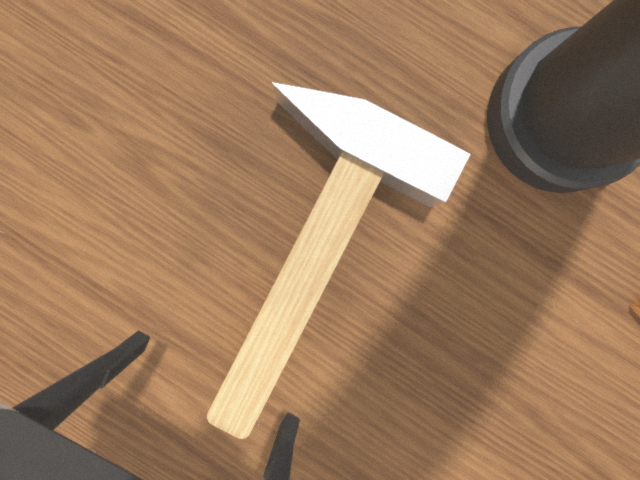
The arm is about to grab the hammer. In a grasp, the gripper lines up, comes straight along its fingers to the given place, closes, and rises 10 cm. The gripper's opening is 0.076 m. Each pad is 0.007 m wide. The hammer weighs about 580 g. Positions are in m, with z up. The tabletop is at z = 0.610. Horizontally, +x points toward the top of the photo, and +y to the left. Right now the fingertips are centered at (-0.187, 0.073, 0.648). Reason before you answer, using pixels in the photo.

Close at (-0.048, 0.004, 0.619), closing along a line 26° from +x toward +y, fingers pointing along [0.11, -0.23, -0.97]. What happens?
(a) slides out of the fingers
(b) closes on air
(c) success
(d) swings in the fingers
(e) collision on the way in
Open fingertips: (321, 60) and (379, 179)
Their height above the table: 0.009 m
Way in: a finger hits the hammer at (374, 191).
Answer: e
